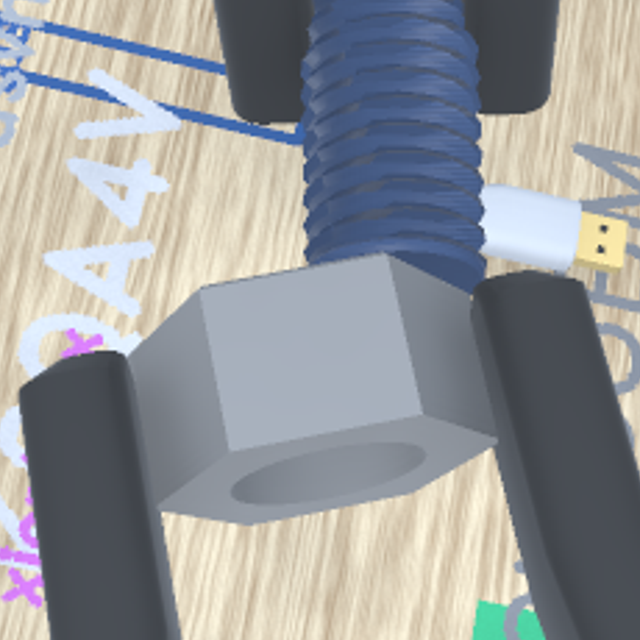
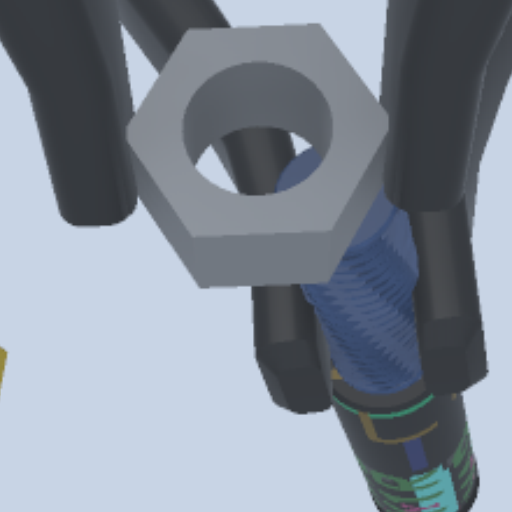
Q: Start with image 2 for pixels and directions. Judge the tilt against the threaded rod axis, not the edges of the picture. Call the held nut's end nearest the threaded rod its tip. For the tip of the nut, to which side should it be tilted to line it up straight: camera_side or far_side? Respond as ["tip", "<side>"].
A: ["tip", "camera_side"]
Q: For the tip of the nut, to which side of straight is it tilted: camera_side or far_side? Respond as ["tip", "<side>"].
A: ["tip", "far_side"]
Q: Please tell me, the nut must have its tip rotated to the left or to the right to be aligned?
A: To the right.
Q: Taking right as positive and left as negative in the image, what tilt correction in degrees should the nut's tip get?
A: 9.7°
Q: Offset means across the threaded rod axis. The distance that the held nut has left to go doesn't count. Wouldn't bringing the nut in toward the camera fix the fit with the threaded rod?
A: Yes
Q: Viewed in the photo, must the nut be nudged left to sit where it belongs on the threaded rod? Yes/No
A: No
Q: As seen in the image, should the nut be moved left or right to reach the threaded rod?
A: Right
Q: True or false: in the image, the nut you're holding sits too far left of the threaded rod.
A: True
